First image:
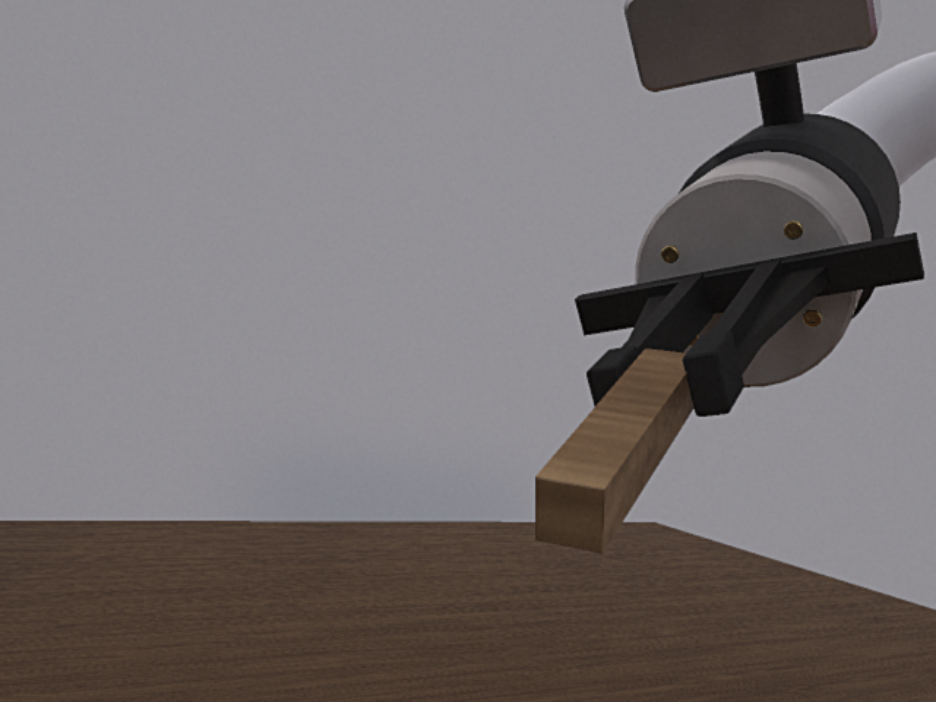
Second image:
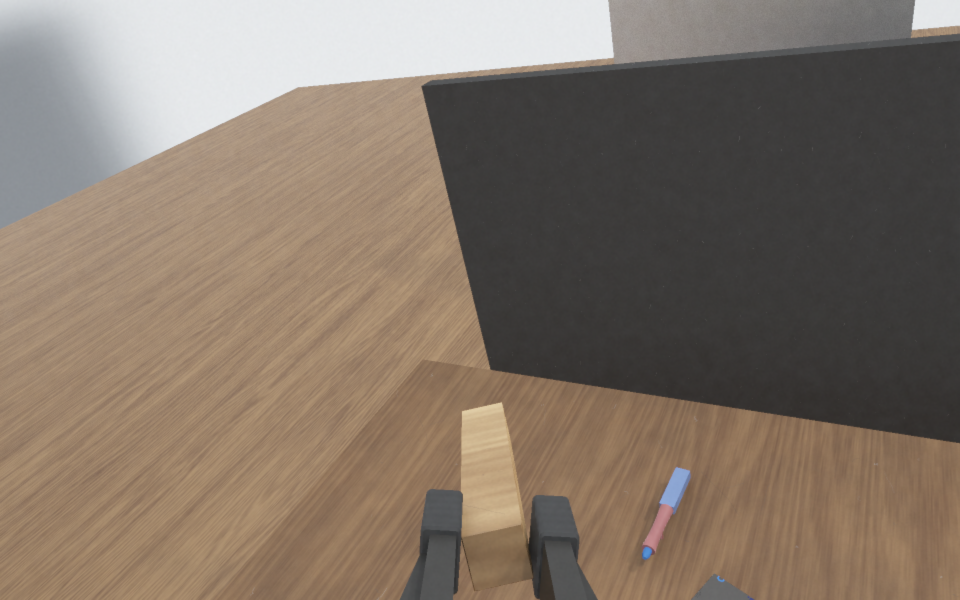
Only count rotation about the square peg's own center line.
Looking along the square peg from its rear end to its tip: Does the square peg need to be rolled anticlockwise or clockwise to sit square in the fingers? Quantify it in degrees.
16 degrees clockwise
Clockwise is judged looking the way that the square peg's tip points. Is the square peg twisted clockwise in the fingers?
No
